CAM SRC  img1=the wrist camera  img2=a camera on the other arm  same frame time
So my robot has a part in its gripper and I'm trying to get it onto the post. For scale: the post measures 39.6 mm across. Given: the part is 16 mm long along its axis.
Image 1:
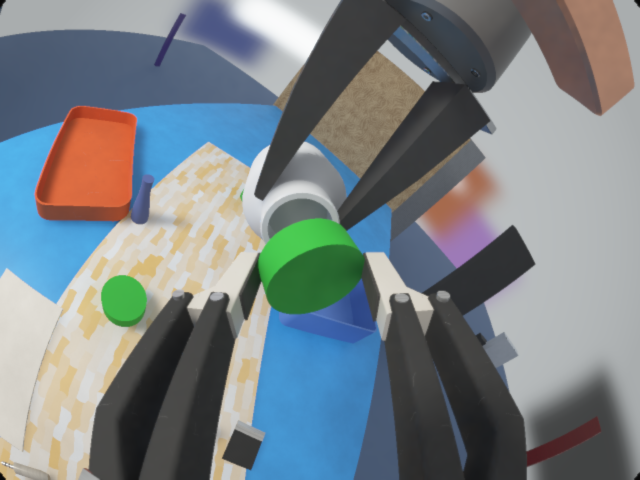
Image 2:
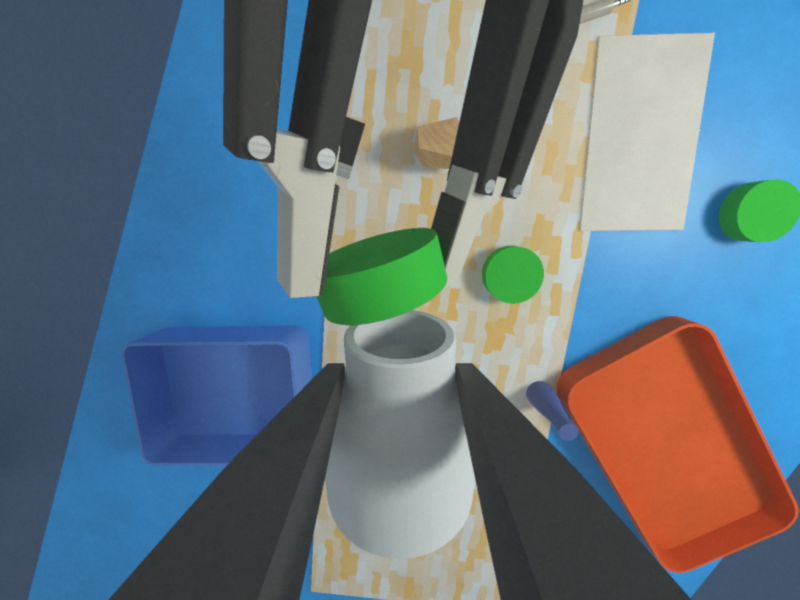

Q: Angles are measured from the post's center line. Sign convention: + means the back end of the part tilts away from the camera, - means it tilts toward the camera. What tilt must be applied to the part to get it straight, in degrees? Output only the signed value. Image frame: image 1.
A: -12
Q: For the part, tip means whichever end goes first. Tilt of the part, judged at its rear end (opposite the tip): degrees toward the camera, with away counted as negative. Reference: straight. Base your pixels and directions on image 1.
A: -12°
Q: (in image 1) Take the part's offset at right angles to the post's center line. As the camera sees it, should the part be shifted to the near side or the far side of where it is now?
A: the near side
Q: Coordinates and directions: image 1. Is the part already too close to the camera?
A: No
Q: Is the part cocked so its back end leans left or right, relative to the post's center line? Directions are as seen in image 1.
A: Right
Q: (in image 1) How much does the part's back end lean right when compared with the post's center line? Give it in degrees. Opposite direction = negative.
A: 10
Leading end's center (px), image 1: [305, 257]
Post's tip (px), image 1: [300, 229]
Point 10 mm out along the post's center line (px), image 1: [303, 239]
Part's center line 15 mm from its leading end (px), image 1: [317, 281]
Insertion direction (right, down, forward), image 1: [-0.17, -0.53, 0.83]
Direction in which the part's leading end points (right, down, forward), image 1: [-0.37, -0.65, 0.67]
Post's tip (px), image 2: [400, 333]
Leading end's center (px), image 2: [385, 293]
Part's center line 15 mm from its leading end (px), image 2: [372, 253]
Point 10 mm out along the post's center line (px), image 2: [400, 307]
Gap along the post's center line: 12.5 mm
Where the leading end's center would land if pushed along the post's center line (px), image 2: [385, 324]
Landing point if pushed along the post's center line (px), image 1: [302, 243]
